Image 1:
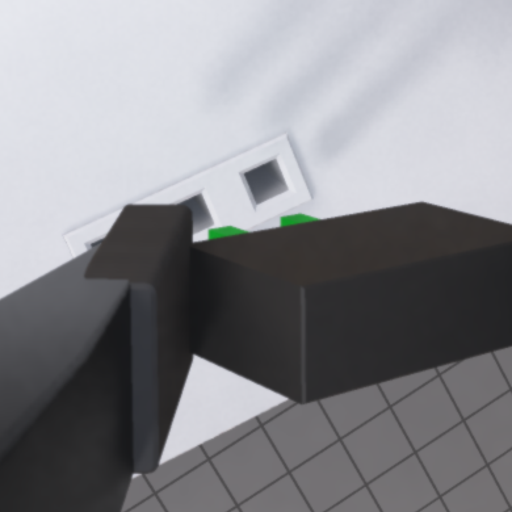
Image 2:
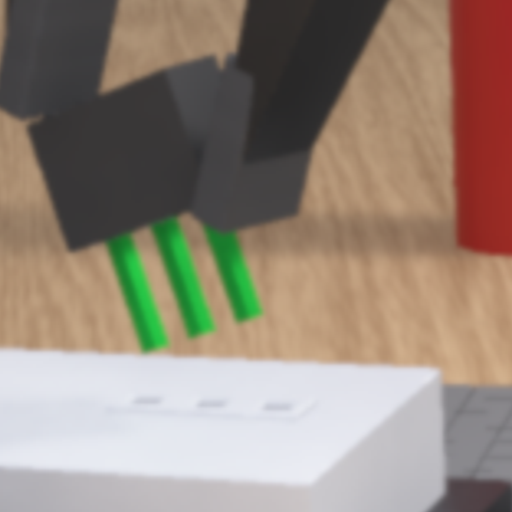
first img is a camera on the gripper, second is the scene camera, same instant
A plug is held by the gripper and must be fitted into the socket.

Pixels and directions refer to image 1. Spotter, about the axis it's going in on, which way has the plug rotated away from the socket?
Clockwise
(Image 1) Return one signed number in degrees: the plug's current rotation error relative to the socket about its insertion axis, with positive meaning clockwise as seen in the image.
22
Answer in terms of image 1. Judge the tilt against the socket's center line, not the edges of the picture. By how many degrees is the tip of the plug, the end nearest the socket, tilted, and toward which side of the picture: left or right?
21° to the left
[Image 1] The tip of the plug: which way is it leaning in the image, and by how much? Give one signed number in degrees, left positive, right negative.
21°
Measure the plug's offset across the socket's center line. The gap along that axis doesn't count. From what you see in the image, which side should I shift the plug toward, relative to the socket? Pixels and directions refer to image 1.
The left
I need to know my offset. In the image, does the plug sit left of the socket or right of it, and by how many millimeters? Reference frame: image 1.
Right of it, 1.4 mm
